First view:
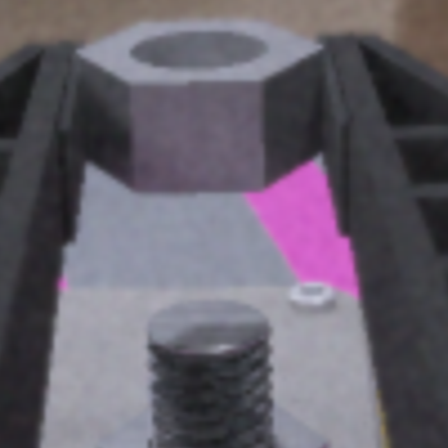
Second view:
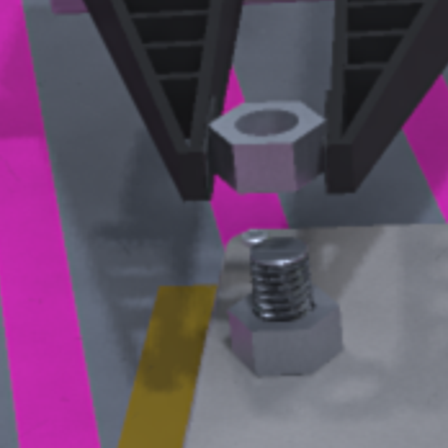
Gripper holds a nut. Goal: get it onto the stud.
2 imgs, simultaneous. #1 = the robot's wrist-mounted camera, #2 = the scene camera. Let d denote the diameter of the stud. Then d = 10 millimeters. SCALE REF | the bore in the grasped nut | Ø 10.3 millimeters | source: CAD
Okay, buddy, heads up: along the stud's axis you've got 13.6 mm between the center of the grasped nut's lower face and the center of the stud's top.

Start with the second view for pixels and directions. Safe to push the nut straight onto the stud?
Yes. It's lined up and straight, so slide it straight on.
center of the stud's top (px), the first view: (207, 322)
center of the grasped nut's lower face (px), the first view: (202, 157)
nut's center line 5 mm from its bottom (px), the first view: (200, 94)
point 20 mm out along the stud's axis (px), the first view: (199, 76)
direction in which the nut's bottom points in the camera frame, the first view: [0.03, 0.98, 0.19]
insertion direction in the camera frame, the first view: [0.03, 0.98, 0.19]
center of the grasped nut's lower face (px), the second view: (271, 172)
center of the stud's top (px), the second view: (278, 249)
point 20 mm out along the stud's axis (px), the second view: (267, 134)
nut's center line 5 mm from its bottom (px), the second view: (268, 143)
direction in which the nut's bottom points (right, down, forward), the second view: [0.06, 0.84, 0.54]
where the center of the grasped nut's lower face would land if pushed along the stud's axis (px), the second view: (278, 249)
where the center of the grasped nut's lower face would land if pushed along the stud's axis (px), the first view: (207, 322)
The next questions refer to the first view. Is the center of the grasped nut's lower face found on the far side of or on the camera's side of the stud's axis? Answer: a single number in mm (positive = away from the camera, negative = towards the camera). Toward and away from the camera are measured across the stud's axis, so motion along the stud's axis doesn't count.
0.0
